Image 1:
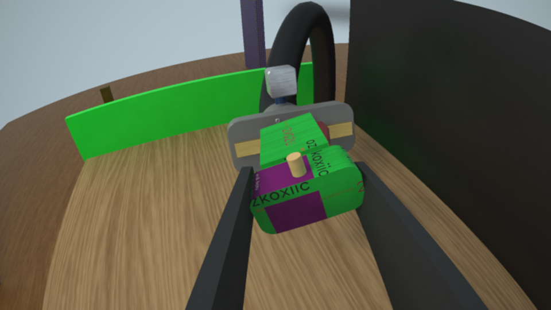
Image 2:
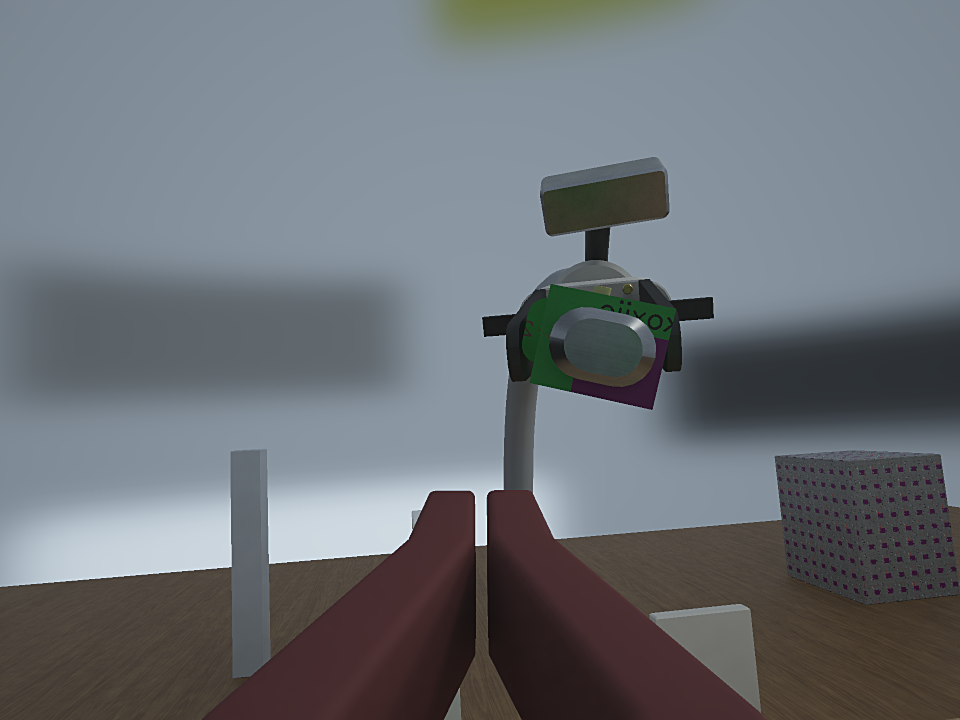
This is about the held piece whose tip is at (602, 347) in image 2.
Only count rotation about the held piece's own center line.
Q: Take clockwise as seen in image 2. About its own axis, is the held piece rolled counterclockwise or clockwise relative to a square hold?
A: clockwise
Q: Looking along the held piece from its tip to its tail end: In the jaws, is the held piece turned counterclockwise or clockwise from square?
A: clockwise
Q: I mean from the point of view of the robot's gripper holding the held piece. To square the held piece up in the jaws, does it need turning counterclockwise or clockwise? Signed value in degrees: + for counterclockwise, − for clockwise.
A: -16.5
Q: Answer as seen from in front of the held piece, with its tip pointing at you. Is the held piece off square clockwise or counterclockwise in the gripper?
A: clockwise
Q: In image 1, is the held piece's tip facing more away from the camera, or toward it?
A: away
